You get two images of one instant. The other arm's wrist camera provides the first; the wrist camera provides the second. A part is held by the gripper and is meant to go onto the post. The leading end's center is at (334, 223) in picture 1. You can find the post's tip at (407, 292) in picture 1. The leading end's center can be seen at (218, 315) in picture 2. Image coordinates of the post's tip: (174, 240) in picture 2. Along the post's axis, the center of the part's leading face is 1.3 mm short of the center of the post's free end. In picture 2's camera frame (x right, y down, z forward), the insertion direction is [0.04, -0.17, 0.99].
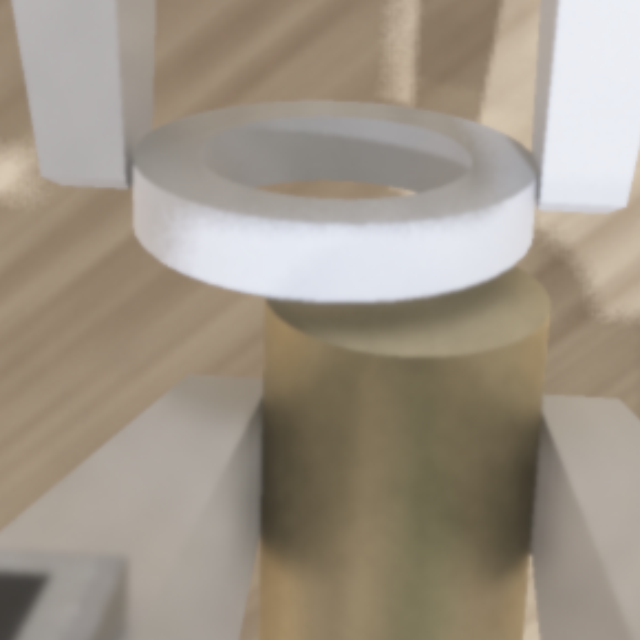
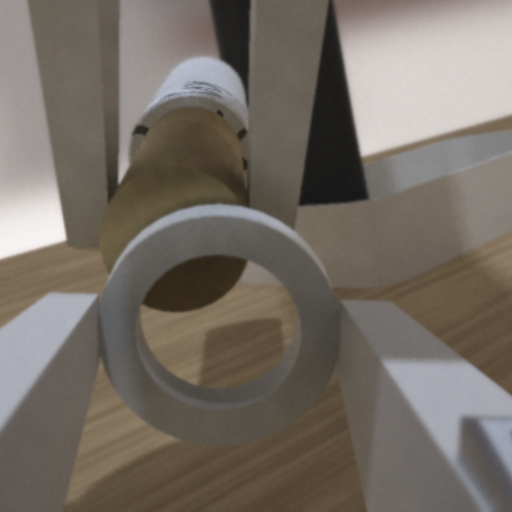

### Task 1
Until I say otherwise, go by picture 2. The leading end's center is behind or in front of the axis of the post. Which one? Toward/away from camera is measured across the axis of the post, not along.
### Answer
Behind

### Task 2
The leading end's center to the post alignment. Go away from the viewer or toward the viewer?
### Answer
Toward

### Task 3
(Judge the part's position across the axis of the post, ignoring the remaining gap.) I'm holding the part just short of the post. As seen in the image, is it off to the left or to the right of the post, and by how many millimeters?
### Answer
To the right, 6.8 mm

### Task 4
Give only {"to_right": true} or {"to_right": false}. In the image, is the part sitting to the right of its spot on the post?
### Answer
{"to_right": true}
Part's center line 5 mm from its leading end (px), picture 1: (336, 162)
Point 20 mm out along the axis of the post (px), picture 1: (421, 17)
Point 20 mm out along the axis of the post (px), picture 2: (163, 298)
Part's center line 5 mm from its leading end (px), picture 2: (218, 331)
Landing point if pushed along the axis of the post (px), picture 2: (218, 311)
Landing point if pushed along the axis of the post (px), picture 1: (333, 238)

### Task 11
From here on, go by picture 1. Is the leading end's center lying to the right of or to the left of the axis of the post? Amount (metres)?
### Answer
0.0057 m left

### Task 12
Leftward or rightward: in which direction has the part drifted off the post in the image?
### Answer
Leftward
